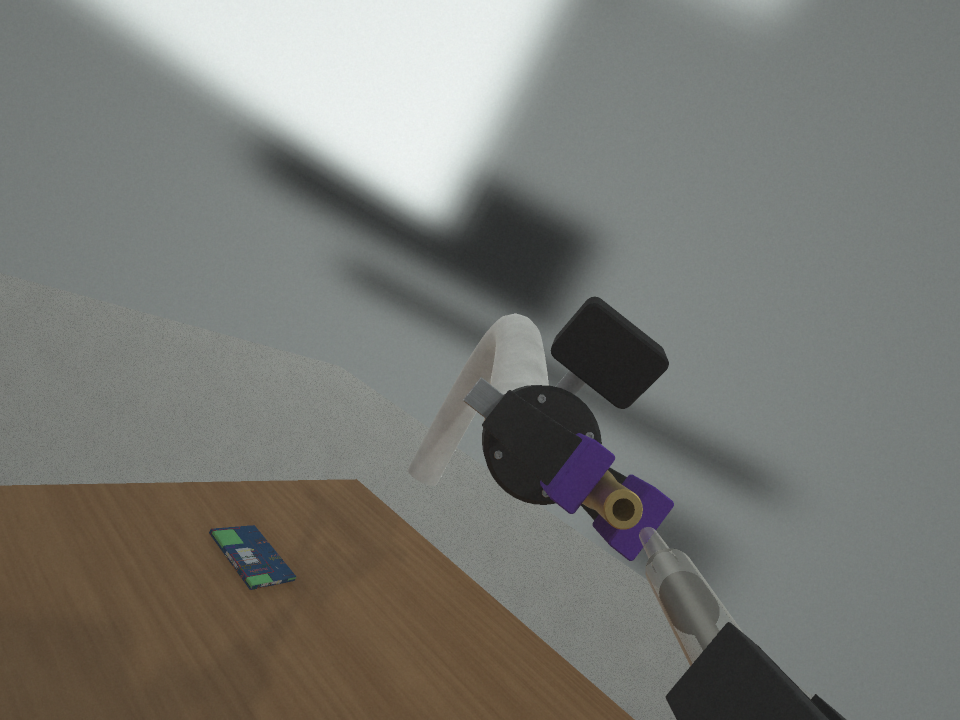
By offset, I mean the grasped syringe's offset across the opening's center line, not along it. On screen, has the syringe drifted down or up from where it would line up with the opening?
Down
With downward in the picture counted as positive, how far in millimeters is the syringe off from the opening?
+3.4 mm
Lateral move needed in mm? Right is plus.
-2.2 mm
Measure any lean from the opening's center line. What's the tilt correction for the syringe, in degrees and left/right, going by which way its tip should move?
7° left
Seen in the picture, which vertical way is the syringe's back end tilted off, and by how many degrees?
Down, 7°
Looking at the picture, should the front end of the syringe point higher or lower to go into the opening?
lower
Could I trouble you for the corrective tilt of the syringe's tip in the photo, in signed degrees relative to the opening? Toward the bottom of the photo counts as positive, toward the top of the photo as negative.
+7°
